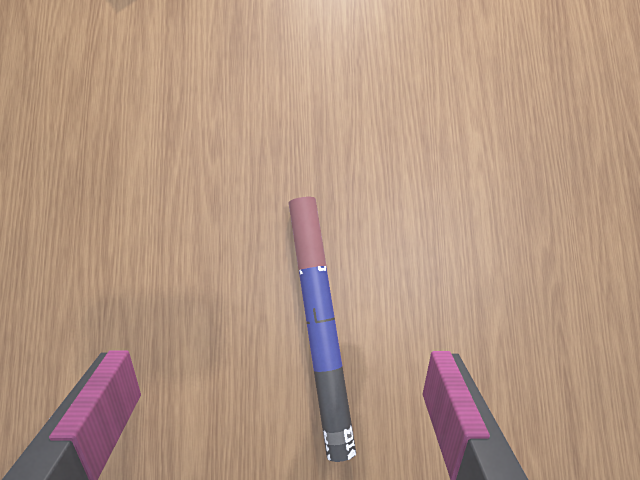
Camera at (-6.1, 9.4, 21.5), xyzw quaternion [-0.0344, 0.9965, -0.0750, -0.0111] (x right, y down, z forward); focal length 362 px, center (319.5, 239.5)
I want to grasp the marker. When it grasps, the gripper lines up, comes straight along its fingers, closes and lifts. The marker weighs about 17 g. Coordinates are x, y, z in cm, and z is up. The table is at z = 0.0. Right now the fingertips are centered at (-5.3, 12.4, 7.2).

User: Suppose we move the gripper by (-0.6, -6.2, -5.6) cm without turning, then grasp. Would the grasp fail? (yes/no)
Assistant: no

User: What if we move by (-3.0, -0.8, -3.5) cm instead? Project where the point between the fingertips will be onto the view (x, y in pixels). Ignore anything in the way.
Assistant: (351, 343)

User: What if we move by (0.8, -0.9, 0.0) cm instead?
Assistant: (264, 348)
